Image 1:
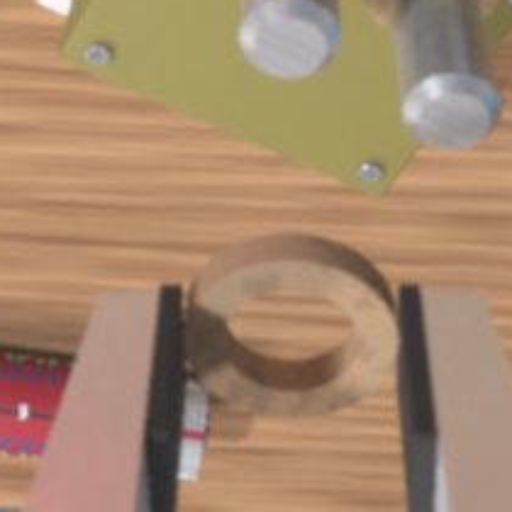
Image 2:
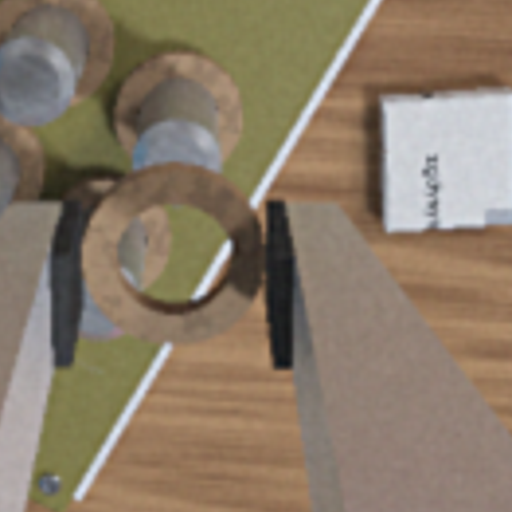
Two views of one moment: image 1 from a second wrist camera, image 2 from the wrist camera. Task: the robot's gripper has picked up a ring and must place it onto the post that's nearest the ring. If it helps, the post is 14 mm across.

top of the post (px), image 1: [290, 47]
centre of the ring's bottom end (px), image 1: [290, 311]
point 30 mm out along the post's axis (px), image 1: [291, 206]
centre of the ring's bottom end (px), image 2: [174, 248]
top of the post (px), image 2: [176, 166]
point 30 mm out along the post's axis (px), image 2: [174, 224]
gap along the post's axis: 44.2 mm
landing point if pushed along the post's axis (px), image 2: [178, 158]
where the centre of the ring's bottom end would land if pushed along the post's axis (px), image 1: [289, 55]
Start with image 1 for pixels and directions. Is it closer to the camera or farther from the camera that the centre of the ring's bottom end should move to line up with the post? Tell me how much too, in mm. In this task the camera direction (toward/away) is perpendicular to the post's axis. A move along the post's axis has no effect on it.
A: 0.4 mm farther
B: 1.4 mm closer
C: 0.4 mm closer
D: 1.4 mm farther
B
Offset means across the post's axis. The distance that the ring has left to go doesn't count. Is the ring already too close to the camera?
No
